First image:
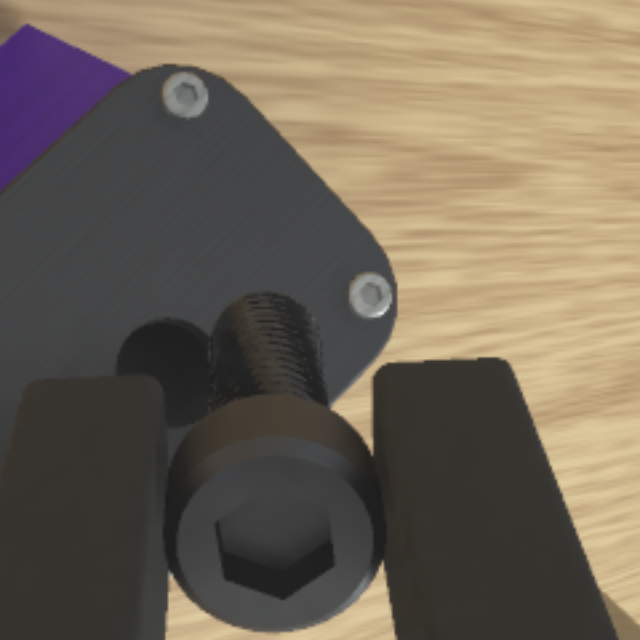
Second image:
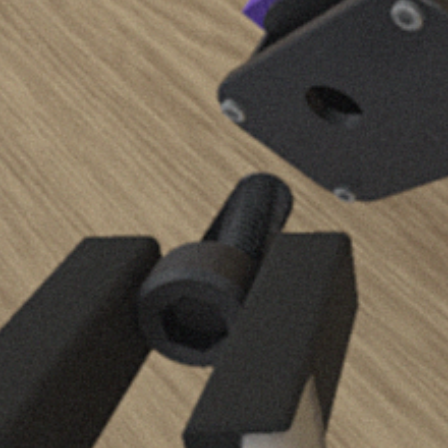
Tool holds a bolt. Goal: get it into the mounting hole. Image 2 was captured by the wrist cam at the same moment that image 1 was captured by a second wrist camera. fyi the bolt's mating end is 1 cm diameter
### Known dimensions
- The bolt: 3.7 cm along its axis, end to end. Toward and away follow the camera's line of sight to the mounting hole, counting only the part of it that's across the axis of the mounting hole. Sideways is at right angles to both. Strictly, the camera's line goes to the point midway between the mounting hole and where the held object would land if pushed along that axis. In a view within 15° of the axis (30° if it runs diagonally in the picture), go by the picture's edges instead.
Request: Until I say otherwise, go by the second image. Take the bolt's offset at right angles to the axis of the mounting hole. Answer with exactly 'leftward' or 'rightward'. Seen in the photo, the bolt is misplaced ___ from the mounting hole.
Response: leftward
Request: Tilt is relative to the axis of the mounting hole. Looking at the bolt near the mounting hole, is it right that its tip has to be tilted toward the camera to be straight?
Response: Yes
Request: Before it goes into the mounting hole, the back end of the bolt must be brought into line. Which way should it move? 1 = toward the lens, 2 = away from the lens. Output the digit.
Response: 2
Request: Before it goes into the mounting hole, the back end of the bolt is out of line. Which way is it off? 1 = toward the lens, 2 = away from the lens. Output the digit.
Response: 1
